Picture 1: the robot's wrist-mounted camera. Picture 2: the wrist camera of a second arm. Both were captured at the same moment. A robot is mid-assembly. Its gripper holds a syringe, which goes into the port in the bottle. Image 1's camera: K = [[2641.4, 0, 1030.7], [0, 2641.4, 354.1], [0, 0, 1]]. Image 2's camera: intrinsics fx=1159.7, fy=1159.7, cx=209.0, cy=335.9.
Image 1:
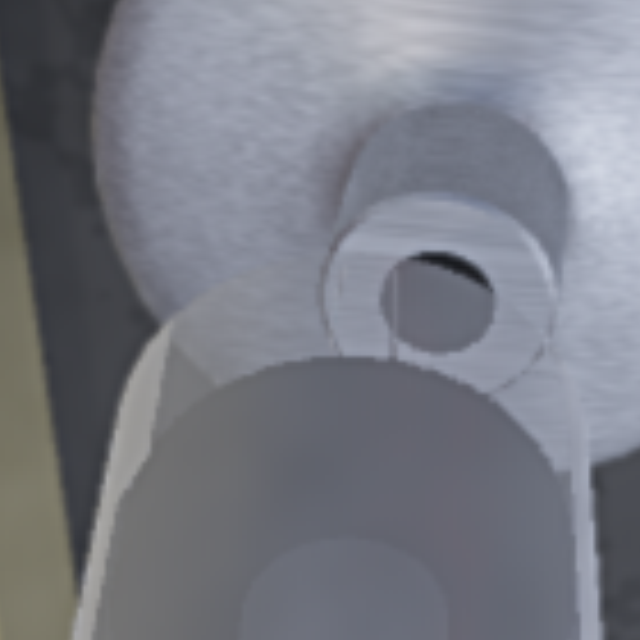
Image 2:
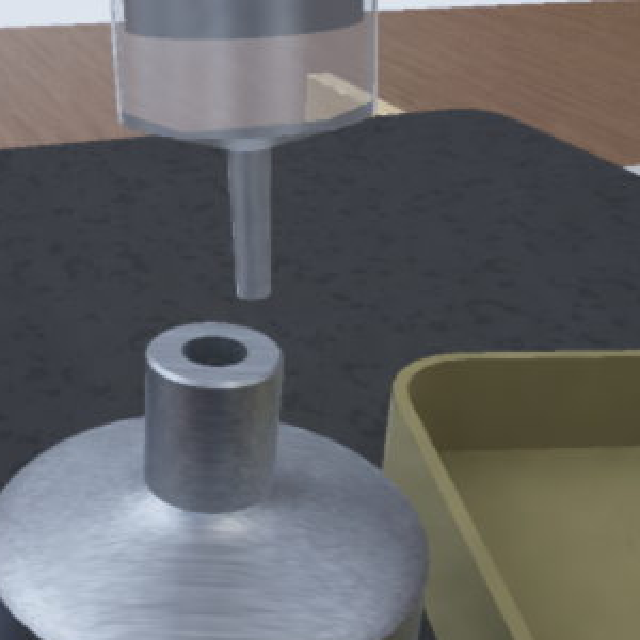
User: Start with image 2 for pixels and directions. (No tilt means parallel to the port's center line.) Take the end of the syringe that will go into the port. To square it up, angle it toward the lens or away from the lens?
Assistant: Away from the lens
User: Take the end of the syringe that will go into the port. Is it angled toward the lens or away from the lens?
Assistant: Toward the lens
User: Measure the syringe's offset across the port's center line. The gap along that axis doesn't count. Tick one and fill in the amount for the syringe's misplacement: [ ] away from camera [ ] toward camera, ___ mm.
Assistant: Toward camera, 4.9 mm
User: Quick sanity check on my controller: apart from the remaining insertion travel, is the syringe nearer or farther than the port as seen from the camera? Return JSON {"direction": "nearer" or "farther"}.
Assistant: {"direction": "nearer"}
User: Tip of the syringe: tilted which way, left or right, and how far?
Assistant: 5° to the right
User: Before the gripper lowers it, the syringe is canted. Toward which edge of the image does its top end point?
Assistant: Left
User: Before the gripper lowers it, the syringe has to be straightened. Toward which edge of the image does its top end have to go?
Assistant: Right
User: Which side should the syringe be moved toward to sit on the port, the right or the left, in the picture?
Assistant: left
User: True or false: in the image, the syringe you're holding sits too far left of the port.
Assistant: False
